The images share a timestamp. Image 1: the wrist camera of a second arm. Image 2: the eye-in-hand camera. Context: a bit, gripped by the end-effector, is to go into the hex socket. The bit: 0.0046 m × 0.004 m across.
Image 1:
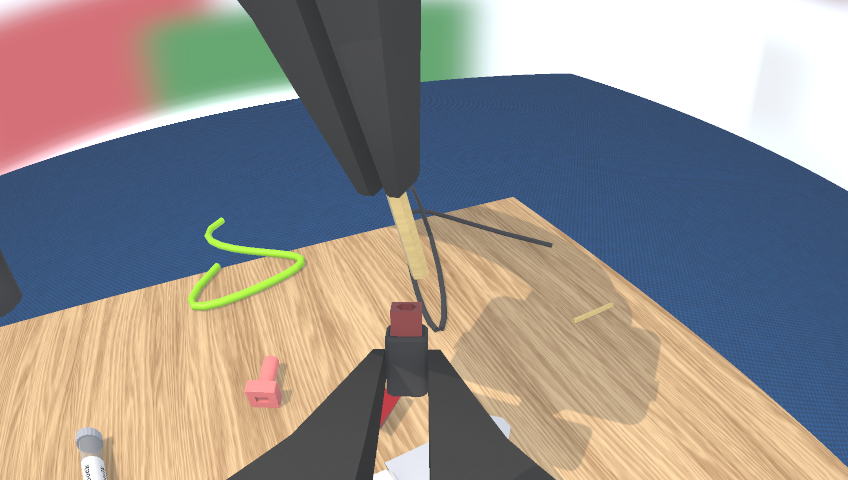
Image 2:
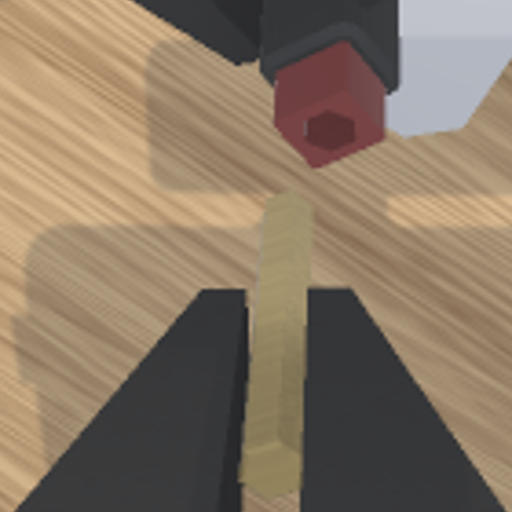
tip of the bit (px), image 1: (420, 274)
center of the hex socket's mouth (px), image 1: (406, 306)
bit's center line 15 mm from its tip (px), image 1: (404, 223)
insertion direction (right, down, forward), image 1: [0.00, 0.98, 0.22]
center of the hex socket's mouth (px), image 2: (329, 131)
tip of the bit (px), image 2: (287, 212)
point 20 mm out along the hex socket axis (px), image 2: (328, 308)
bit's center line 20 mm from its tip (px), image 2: (281, 321)
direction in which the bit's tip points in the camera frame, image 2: [-0.03, -0.23, 0.97]
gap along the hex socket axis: 8.8 mm
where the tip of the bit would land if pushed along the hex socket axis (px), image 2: (290, 139)
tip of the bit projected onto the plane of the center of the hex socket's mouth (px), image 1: (420, 308)
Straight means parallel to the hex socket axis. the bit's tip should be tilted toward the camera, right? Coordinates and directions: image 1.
yes
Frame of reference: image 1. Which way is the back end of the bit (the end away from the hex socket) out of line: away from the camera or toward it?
Toward it
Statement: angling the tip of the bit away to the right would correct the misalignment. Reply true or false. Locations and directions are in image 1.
false
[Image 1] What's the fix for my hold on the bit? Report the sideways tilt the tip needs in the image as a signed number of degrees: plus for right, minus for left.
-14°
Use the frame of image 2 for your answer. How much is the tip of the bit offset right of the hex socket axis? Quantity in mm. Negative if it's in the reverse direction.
-3.5
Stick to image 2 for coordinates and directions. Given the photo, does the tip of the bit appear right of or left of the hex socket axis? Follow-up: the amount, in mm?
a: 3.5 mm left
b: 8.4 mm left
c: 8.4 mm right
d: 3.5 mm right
a
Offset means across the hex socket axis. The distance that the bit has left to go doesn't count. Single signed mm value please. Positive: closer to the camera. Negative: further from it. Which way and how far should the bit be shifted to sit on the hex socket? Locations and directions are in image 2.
1.2
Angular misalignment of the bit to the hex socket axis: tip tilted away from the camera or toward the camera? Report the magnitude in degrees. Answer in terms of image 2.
25° away
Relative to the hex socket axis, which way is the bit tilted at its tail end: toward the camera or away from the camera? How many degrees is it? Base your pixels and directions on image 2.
25° toward
